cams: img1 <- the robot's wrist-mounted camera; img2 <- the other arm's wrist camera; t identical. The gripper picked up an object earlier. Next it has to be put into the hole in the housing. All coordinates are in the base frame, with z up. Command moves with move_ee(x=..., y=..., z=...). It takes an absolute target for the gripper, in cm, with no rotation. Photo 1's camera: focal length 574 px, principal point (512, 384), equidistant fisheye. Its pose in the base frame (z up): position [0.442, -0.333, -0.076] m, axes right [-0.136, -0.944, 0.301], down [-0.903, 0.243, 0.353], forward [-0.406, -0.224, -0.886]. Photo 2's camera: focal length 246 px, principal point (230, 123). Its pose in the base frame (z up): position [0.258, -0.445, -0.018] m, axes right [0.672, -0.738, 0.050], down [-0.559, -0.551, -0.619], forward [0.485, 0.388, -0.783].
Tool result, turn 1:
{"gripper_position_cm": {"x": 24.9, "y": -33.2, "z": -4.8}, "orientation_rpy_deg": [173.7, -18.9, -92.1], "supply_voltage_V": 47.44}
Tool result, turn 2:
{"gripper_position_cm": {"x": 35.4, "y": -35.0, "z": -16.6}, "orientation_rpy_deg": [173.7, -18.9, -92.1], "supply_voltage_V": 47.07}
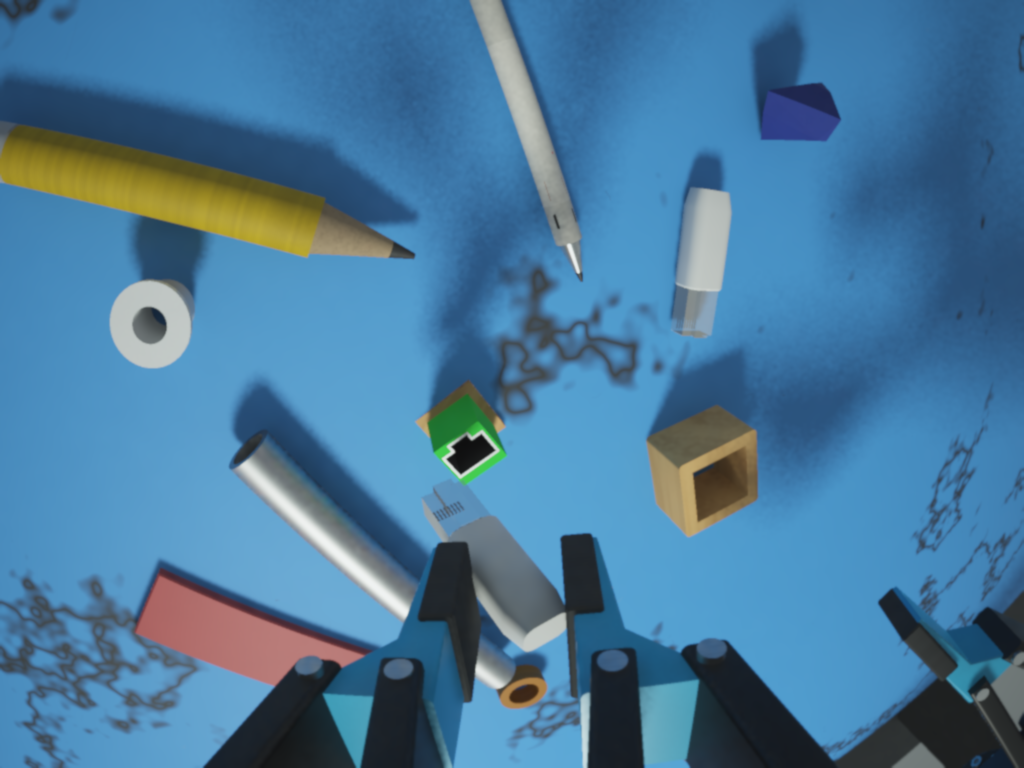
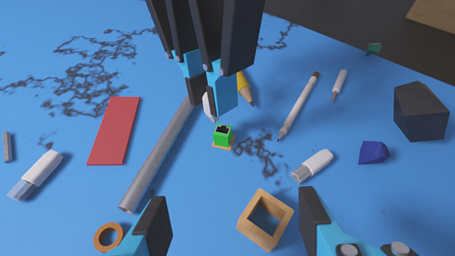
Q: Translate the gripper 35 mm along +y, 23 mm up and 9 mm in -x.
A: move_ee(x=34.5, y=-31.5, z=-14.3)

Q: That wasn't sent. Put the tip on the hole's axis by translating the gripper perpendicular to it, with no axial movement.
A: move_ee(x=35.6, y=-36.0, z=-16.5)

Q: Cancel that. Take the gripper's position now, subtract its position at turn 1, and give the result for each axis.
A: {"x": 10.5, "y": -1.8, "z": -11.8}
